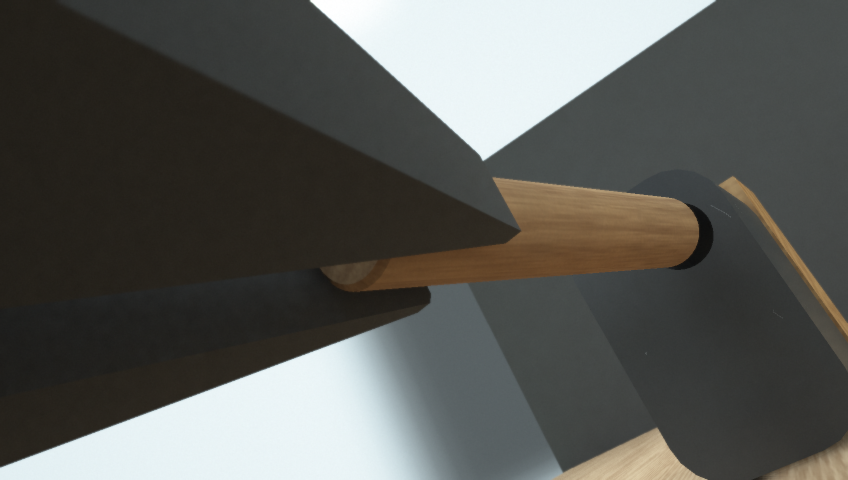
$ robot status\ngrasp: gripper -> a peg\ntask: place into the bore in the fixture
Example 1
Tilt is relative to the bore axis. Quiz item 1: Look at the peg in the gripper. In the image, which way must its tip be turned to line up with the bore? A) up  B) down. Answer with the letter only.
B
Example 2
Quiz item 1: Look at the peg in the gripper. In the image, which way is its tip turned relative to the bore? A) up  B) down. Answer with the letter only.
A
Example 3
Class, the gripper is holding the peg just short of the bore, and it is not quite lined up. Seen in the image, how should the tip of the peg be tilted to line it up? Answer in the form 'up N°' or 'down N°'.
down 4°
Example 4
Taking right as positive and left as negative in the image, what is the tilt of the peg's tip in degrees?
8°
